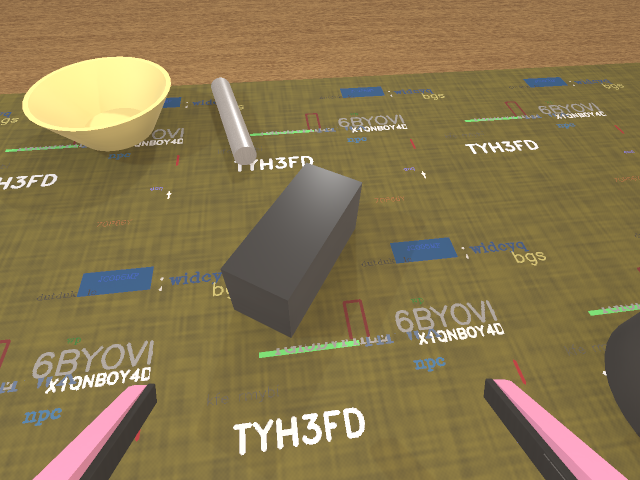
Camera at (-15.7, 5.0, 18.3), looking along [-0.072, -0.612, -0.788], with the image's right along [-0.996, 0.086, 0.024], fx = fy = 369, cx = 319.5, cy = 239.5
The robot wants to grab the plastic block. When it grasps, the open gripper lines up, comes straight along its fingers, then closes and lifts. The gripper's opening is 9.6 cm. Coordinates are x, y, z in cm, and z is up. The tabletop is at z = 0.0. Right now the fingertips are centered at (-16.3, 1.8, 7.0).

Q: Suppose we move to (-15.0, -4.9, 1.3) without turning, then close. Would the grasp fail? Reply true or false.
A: false

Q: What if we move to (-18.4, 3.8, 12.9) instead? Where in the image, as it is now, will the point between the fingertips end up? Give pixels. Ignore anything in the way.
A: (496, 398)

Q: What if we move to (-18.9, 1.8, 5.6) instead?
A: (398, 396)
